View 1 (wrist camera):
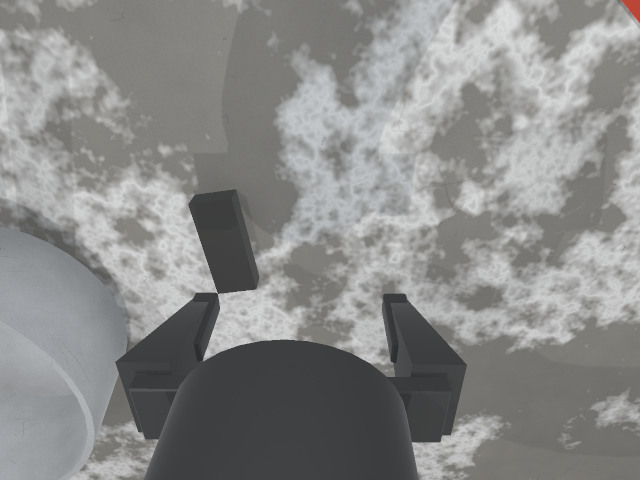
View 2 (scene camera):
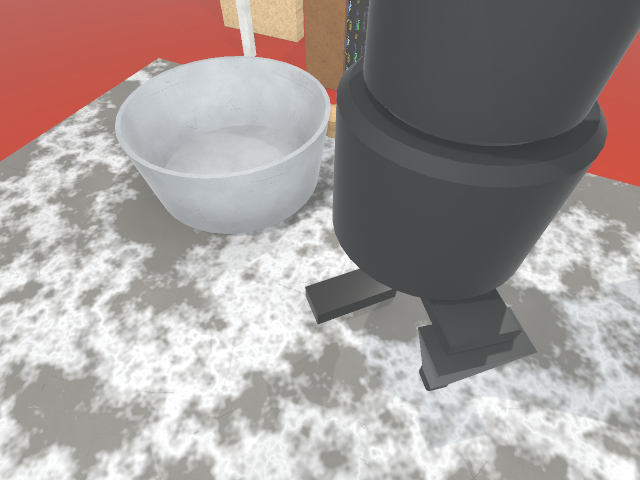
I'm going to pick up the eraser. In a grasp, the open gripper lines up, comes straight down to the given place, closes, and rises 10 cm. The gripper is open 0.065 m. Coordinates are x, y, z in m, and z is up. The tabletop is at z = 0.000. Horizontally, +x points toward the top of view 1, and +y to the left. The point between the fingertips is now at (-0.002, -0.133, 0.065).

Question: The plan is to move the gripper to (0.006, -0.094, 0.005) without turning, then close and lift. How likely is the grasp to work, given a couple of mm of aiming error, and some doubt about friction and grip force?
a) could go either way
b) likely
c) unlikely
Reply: b
